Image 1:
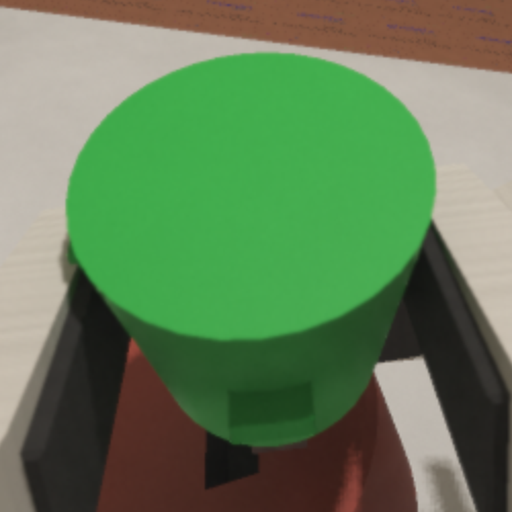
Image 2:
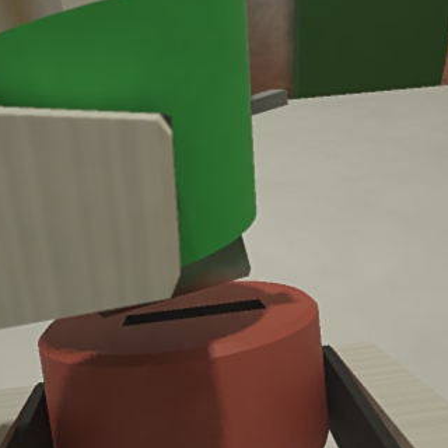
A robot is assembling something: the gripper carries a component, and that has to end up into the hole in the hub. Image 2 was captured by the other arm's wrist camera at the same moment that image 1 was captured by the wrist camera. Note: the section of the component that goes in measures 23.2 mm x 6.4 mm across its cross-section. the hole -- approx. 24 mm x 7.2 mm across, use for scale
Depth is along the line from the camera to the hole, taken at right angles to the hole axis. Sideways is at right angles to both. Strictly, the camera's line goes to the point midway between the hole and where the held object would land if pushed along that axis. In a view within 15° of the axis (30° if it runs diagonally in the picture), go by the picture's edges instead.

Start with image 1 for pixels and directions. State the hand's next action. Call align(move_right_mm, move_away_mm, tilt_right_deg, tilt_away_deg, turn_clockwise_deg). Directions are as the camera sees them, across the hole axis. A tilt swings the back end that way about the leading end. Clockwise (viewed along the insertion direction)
align(-7.0, 4.9, -10, 15, -2)
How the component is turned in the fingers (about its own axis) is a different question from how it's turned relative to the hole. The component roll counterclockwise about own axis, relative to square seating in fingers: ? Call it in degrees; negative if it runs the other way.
0
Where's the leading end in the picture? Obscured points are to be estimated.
[273, 359]
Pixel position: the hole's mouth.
[230, 394]
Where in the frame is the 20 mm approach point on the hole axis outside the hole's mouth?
[176, 289]
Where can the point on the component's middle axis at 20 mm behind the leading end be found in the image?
[262, 260]
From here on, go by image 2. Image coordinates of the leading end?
[175, 288]
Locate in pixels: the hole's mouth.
[193, 312]
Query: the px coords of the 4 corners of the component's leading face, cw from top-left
[109, 299], [242, 260], [249, 276], [103, 318]
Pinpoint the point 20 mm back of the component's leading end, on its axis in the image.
[131, 161]
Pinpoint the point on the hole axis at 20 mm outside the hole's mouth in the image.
[179, 195]
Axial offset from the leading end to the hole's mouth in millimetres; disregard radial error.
6 mm
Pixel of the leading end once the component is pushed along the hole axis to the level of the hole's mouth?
[180, 327]
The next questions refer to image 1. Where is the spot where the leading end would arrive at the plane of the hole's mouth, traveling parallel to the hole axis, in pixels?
[287, 390]
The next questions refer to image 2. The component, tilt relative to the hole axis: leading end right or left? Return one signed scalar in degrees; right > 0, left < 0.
+11
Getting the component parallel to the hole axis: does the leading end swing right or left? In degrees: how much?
left, 11 degrees
